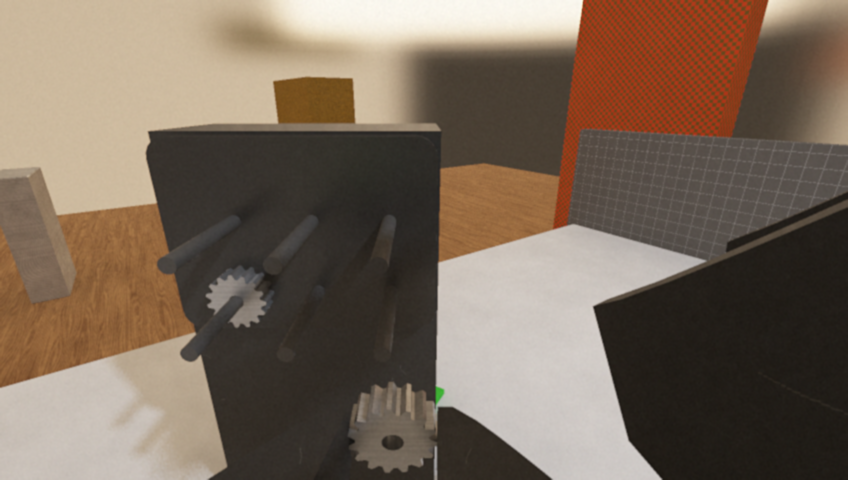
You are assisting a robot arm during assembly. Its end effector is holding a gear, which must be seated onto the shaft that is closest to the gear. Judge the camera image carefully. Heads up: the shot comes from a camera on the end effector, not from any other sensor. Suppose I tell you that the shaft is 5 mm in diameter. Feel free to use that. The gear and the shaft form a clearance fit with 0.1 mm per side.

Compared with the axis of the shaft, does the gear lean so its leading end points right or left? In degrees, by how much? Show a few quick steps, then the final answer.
Leading end at [394, 413]
10 mm back along its center line: [392, 448]
If it were straight, that would be at [392, 446]
The difference has a component of 0.5 px right
At about 4.29 px/mm, that's 0.5 / 4.29 = 0.1 mm
Its tail end leans asin(0.1 / 10) = 1° that way, so its leading end points left
So: 1 deg left
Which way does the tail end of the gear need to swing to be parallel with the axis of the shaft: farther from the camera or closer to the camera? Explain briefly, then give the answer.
Leading end at [394, 413]
10 mm back along its center line: [392, 448]
If it were straight, that would be at [392, 446]
The difference has a component of 2.3 px farther from the camera
At about 3.23 px/mm, that's 2.3 / 3.23 = 0.7 mm
Its tail end leans asin(0.7 / 10) = 4° that way, so its leading end points closer to the camera
So: Closer
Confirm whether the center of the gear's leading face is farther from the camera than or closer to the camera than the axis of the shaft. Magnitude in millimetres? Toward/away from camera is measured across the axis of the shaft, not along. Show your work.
Leading end at [394, 413], shaft at [382, 354]
Gap along the axis ≈ 15.4 mm
Pushed straight on, it lands at [397, 374]
Its miss has a component of 17.8 px farther from the camera
Scale that way ≈ 2.85 px/mm
Offset = 17.8 / 2.85 = 6.2 mm
So: 6.2 mm farther
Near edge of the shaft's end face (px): [382, 347]
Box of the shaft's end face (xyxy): [373, 347, 390, 361]
